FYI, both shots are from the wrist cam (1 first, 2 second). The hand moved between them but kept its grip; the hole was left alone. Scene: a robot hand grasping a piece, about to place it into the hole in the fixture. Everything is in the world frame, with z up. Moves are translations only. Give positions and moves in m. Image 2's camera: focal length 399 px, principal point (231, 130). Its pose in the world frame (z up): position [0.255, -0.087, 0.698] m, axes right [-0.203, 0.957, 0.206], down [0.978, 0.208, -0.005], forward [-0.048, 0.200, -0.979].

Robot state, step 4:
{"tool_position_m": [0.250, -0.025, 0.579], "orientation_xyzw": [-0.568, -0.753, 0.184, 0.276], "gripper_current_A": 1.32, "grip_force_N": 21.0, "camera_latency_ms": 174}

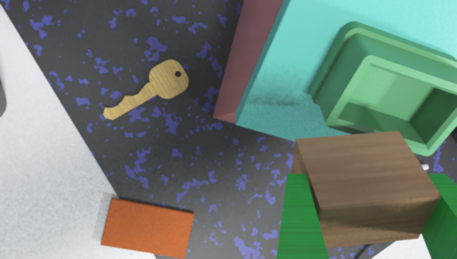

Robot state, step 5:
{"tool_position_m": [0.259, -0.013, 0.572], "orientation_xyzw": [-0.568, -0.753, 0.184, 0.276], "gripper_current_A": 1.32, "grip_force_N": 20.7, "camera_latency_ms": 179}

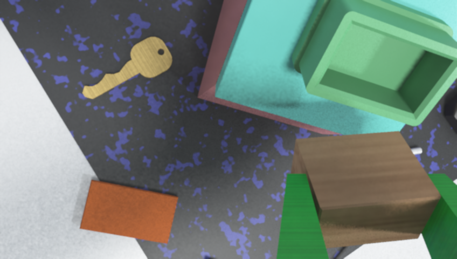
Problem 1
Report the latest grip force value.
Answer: 20.7 N

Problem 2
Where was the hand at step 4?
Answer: [0.250, -0.025, 0.579]

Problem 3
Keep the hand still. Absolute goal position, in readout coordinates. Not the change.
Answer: [0.259, -0.013, 0.572]

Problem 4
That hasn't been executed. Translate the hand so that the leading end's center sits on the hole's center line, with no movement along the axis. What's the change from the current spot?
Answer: [-0.026, 0.002, 0.021]
